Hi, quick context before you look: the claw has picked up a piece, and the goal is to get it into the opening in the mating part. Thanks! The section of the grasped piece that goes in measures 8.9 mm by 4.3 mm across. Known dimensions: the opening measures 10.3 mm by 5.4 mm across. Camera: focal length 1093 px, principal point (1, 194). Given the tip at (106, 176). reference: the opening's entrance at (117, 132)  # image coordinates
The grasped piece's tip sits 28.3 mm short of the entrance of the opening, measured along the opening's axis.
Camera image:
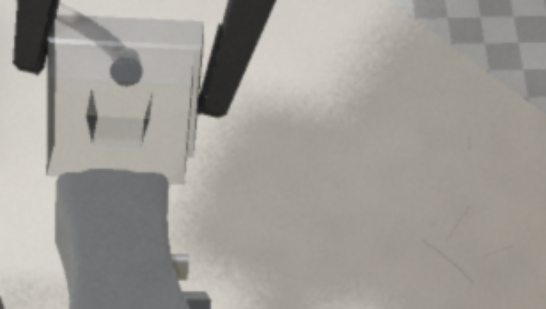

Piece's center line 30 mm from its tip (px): (121, 290)
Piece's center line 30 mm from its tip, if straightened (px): (85, 307)
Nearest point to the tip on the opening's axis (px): (102, 224)

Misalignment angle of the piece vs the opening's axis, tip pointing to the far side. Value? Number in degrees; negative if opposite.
5

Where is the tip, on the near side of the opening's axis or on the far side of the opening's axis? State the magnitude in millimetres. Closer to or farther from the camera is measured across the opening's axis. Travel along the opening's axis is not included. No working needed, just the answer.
Near side, 7.6 mm

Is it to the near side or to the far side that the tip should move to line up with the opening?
Far side

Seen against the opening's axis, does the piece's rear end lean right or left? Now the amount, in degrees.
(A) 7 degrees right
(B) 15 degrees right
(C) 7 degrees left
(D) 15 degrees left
A
